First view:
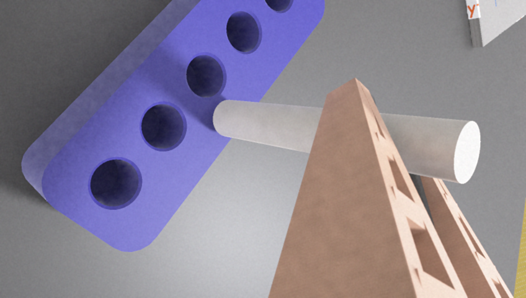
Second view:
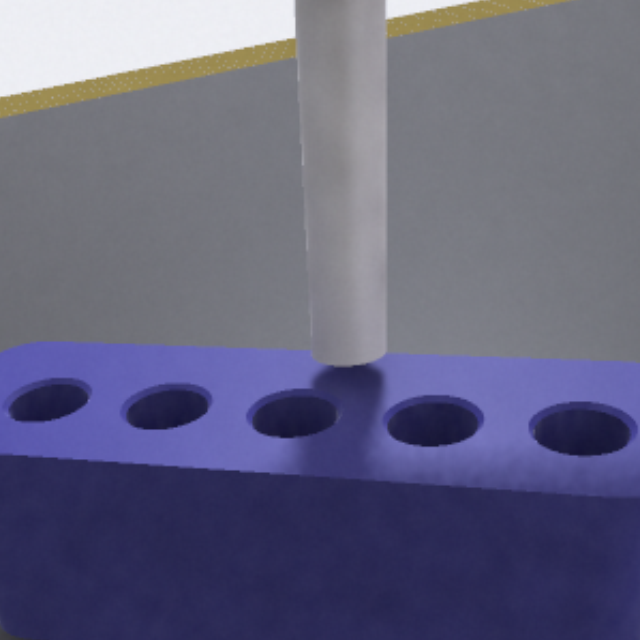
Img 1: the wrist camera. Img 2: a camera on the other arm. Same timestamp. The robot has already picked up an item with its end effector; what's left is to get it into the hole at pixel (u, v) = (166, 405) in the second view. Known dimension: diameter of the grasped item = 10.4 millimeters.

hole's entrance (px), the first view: (244, 31)
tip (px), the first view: (228, 118)
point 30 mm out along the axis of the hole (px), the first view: (317, 12)
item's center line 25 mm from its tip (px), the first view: (291, 127)
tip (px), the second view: (348, 352)
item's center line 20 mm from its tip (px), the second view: (344, 190)
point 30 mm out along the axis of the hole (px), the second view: (120, 166)
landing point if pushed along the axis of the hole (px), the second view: (349, 372)
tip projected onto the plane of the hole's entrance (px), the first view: (222, 117)
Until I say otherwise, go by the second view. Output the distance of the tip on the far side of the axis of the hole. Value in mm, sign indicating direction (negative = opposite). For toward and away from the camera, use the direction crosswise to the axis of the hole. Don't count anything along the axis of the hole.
3
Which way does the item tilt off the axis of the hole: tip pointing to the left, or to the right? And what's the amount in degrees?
1° left
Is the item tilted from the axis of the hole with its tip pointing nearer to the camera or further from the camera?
nearer
